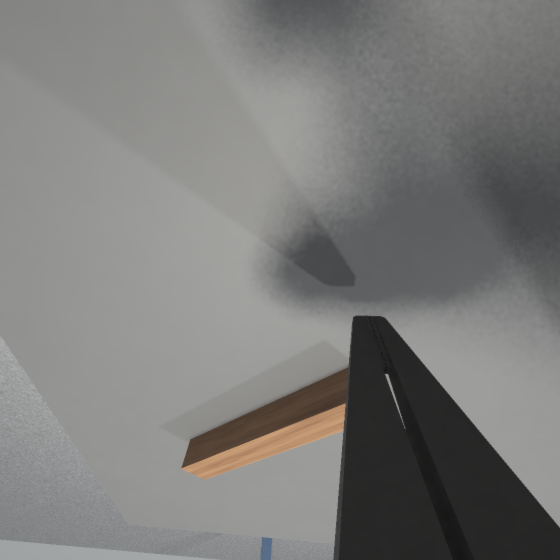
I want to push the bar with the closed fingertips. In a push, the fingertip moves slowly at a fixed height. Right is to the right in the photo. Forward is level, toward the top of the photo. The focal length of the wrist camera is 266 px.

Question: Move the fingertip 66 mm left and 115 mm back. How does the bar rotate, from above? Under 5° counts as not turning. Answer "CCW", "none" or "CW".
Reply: none

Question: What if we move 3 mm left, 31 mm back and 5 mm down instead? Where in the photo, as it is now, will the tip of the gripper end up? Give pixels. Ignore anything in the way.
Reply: (350, 353)

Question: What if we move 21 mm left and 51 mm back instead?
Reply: (316, 381)
